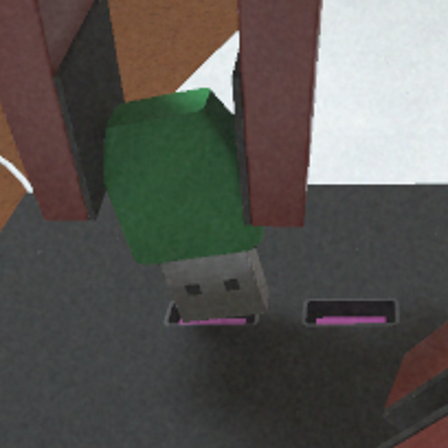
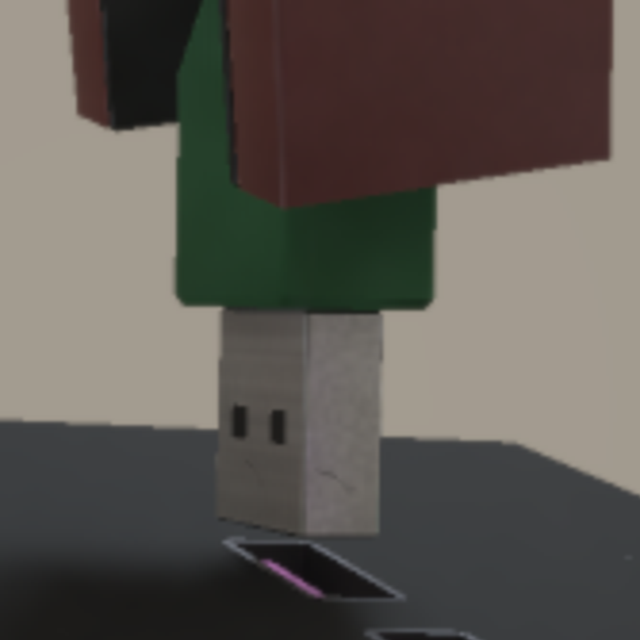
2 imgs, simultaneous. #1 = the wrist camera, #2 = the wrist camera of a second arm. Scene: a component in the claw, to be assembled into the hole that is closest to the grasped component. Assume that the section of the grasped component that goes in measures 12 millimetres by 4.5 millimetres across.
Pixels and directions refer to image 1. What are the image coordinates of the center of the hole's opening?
(212, 312)
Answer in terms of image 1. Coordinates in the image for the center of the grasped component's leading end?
(226, 308)
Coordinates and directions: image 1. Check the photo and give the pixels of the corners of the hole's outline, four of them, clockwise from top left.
(173, 302), (257, 301), (253, 324), (166, 324)
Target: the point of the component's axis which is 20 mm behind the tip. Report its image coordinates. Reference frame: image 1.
(184, 186)
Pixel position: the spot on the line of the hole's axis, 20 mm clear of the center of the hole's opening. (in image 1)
(193, 191)
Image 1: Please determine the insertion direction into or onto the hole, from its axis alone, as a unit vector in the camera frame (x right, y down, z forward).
[-0.01, 0.81, 0.59]
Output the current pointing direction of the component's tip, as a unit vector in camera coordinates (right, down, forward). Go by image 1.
[0.14, 0.78, 0.62]
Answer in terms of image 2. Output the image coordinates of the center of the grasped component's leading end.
(294, 529)
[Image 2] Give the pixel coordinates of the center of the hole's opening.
(311, 569)
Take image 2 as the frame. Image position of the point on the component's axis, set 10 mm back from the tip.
(298, 345)
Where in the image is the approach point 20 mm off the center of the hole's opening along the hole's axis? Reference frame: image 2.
(354, 213)
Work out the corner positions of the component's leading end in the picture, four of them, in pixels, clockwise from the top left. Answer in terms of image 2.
(214, 520), (287, 519), (380, 538), (302, 539)
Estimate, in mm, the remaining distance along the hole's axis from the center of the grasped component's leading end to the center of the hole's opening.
2.9 mm
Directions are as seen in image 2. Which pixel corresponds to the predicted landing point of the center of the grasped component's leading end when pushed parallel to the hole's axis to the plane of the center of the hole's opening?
(288, 580)
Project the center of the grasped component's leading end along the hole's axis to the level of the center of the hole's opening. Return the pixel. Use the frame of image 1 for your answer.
(228, 324)
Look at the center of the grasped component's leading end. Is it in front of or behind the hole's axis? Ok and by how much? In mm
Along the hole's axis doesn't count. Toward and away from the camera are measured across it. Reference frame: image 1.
3.1 mm in front
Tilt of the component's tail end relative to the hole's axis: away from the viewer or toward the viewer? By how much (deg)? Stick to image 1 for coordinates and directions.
0 degrees
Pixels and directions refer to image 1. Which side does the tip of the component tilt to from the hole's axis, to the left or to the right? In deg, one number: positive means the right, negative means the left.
9
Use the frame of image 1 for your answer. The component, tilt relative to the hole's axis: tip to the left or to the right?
Right
